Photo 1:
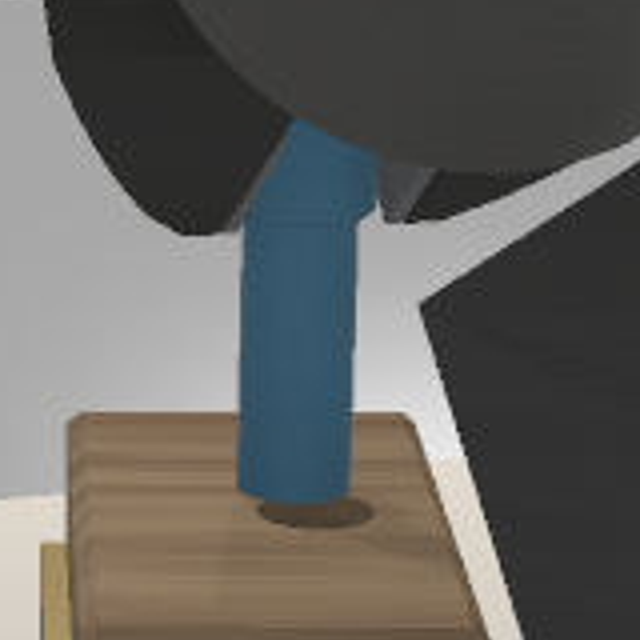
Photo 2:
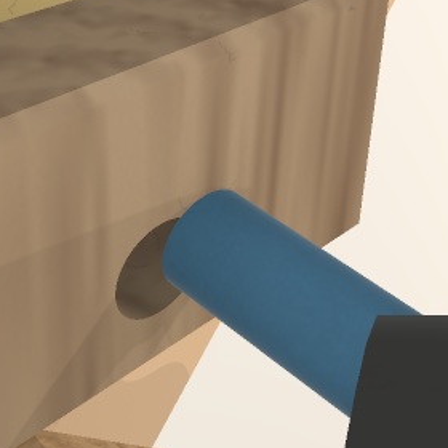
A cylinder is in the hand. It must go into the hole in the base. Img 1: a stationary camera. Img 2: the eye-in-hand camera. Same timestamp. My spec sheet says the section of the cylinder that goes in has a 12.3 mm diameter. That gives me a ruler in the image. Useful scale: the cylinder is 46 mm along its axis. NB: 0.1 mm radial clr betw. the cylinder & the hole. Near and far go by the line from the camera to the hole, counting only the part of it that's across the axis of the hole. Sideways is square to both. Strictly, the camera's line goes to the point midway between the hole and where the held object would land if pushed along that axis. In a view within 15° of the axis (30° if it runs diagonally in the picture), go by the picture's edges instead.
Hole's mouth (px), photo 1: (315, 511)
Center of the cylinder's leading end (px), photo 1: (293, 485)
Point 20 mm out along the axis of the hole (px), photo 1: (319, 331)
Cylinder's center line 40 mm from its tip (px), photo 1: (303, 126)
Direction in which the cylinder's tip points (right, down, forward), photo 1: [0.02, 0.95, 0.30]
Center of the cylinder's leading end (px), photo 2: (205, 238)
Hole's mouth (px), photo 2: (160, 268)
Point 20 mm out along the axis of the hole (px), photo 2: (292, 361)
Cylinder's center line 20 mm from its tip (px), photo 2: (334, 328)
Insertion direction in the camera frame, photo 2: [-0.79, -0.36, 0.50]
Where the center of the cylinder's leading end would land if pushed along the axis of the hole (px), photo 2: (198, 233)
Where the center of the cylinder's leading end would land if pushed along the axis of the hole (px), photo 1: (292, 495)

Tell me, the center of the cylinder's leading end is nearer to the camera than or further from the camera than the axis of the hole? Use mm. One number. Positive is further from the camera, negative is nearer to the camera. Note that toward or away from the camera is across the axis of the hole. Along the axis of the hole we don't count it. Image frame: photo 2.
2

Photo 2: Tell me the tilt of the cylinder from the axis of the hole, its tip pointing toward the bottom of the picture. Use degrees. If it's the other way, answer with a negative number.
-1

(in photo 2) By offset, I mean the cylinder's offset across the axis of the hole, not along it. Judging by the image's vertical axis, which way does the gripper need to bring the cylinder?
Down

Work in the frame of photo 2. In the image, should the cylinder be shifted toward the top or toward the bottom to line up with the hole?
Toward the bottom

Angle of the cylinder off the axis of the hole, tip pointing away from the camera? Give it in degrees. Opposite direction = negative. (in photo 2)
1

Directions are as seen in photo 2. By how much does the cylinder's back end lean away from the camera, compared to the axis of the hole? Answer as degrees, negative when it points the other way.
-1

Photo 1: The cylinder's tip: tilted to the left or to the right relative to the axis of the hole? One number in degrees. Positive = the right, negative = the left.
0
